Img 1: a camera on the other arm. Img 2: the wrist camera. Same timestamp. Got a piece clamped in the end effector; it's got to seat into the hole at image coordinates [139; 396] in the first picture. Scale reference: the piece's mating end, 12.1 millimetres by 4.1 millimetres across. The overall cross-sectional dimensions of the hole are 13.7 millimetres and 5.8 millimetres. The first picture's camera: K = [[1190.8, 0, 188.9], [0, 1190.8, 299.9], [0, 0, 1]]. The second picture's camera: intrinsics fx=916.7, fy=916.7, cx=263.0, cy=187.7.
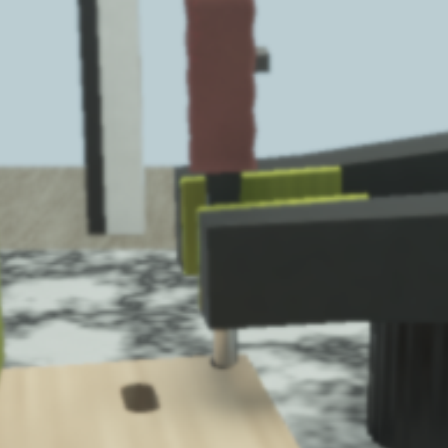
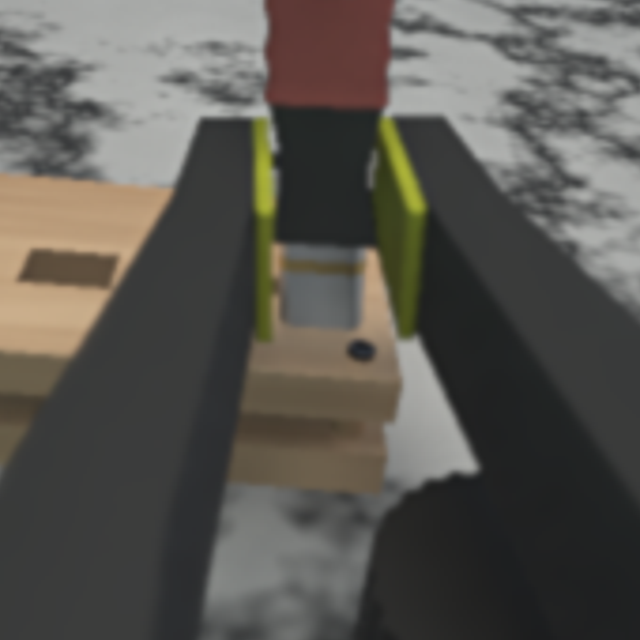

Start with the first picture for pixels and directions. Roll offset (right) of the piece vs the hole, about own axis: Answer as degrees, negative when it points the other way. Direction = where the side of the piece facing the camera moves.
-7

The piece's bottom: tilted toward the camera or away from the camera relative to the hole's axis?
Away

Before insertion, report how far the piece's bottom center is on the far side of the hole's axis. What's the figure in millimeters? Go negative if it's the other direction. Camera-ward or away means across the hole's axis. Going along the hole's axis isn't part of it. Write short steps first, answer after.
The first picture: bottom at (224, 352), hole at (139, 396)
The second picture: bottom at (320, 320), hole at (272, 285)
Let g be the gap along the axis, d the offset away from the first picture's camera, and s the offset to the right in the first picture
s ≈ 14.5 mm
In the first picture it looks 7.1 mm out along the axis: 0.93 g + 0.37 d - 0.01 s = 7.1
In the second picture it looks 7.3 mm across the axis (right is positive): 1.0 d - 0.06 s = 7.3
Solving: g = 4.5 mm, d = 8.2 mm
Final answer: 8.2

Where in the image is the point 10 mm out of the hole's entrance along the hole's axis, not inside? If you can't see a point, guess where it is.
(137, 339)

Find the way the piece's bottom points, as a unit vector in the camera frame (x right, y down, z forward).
[0.03, 0.92, 0.38]

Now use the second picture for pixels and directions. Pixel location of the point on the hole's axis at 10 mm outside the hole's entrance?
(279, 230)

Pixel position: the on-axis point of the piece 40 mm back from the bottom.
(328, 47)

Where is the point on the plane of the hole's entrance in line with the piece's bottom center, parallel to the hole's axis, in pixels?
(316, 347)

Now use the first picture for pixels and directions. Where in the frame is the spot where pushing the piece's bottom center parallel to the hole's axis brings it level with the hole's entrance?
(225, 377)

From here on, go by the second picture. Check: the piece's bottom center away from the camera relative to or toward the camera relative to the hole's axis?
Toward

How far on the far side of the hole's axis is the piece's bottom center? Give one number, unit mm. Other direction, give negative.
-14.8
